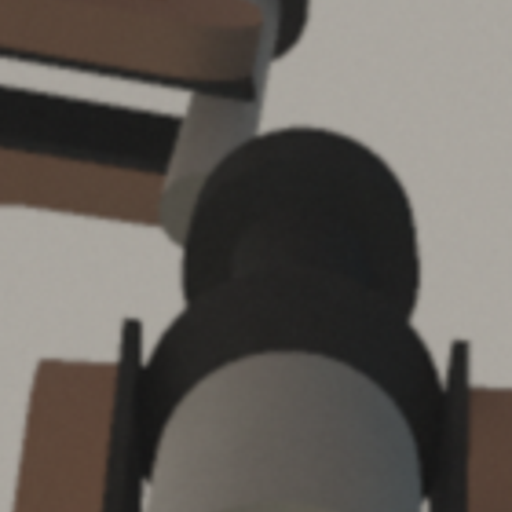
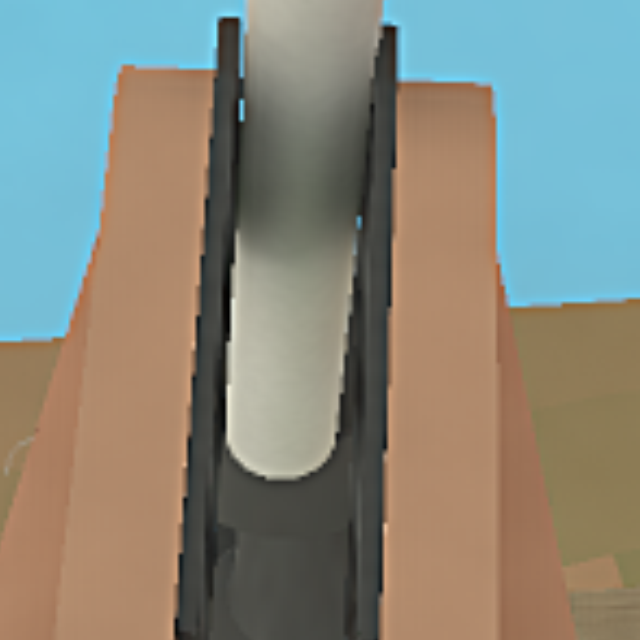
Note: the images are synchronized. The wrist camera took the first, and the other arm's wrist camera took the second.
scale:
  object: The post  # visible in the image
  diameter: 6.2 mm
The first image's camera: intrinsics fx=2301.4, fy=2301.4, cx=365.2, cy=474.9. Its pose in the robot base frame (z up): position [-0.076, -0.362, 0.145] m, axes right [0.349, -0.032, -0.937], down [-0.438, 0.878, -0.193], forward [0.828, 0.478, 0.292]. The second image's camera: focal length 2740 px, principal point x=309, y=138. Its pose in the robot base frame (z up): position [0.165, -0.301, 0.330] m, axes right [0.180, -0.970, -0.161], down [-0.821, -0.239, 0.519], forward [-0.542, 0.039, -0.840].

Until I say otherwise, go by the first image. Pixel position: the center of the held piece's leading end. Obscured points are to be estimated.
x=303, y=237
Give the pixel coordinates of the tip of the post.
x=200, y=213
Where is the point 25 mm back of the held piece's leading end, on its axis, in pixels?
x=296, y=338
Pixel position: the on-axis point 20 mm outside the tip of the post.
x=177, y=309
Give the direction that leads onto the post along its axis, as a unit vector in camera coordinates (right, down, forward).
[0.01, -0.42, 0.91]
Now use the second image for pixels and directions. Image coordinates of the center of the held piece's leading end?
x=286, y=324
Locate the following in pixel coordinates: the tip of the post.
x=280, y=431
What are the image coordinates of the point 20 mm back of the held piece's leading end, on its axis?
x=295, y=498
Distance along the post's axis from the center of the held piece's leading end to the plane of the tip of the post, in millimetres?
0.7 mm
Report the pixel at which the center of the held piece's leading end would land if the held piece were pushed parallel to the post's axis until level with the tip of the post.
x=286, y=317
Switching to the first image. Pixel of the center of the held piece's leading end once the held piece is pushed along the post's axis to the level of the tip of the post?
x=303, y=234
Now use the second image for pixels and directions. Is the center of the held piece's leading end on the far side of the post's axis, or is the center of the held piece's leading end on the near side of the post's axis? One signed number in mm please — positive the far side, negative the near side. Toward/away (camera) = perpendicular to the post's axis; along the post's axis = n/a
7.7
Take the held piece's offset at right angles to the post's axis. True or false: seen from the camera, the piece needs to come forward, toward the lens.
True
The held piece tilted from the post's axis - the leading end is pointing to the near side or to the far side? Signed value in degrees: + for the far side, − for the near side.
-0.3
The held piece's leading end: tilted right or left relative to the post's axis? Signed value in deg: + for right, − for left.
-4.2
